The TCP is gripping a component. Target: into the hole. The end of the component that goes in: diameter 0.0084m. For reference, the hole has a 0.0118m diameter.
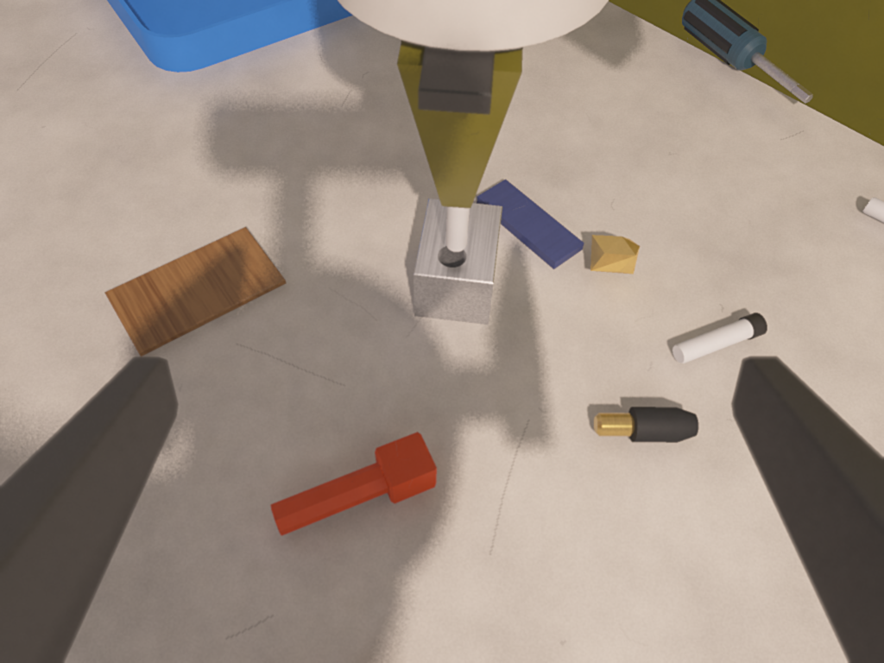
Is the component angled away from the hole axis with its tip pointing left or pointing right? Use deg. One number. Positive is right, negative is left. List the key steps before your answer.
Tip at [456, 244]
20 mm back along its center line: [458, 209]
If it were straight, that would be at [458, 209]
The difference has a component of 0.0 px left
At about 2.69 px/mm, that's 0.0 / 2.69 = 0.0 mm
Its top leans asin(0.0 / 20) = 0° that way
Answer: 0
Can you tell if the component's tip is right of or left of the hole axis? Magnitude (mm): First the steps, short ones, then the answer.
Tip at [456, 244], hole at [452, 256]
Gap along the axis ≈ 7.2 mm
Pushed straight in, it lands at [455, 256]
Its miss has a component of 3.4 px right
Scale that way ≈ 2.48 px/mm
Offset = 3.4 / 2.48 = 1.4 mm
Answer: 1.4 mm right
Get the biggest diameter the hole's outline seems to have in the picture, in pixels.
29
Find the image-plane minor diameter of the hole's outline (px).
22
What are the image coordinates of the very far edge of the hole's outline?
[452, 245]
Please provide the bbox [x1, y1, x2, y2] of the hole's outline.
[437, 245, 466, 267]
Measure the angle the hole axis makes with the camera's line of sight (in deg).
40
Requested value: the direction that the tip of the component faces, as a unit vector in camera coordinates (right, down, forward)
[-0.02, 0.56, 0.83]
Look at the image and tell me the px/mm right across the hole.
2.5
